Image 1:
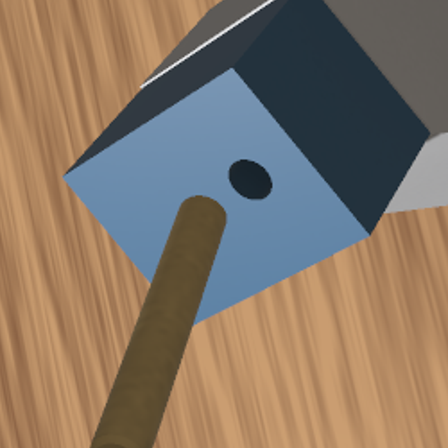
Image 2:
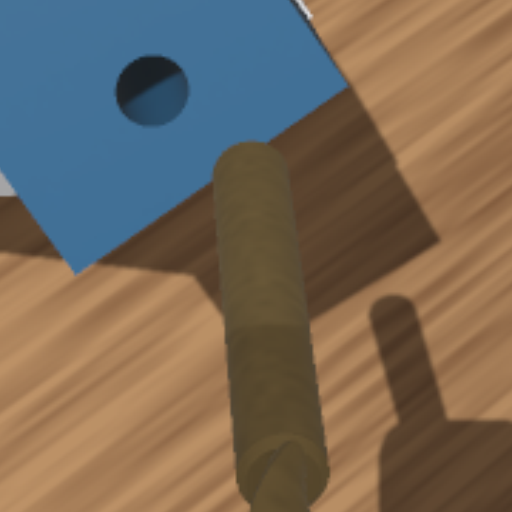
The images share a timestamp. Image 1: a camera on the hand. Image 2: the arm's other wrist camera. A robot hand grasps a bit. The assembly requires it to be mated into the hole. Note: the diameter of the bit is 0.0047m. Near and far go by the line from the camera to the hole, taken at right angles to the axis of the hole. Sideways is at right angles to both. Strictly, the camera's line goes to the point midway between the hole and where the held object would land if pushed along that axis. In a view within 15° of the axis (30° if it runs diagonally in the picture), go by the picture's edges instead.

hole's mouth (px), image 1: (250, 179)
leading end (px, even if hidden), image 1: (203, 212)
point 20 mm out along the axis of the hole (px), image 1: (168, 291)
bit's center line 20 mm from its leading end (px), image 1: (154, 353)
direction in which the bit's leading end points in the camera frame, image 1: [0.26, -0.49, 0.83]
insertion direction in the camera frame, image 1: [0.45, -0.43, 0.78]
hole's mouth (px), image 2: (152, 91)
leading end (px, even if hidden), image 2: (250, 171)
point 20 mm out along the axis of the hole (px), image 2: (177, 177)
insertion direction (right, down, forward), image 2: [-0.15, -0.10, 0.98]
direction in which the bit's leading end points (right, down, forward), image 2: [-0.09, -0.30, 0.95]
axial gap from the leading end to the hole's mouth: 0.0138 m
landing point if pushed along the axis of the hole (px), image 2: (227, 113)
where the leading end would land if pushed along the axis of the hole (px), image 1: (258, 139)
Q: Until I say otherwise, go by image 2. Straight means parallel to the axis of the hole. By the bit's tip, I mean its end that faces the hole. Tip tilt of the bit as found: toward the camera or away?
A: As found, the tip is tilted 9.8° toward the camera.
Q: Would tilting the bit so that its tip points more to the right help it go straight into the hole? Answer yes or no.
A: no
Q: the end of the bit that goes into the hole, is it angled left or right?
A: right
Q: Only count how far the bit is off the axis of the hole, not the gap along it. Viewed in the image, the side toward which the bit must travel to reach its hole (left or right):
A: Left
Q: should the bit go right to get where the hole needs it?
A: no
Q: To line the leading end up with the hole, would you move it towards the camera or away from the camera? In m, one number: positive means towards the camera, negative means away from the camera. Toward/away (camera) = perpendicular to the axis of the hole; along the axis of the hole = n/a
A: 0.0032
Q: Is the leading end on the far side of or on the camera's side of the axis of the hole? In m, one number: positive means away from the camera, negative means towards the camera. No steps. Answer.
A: 0.0032
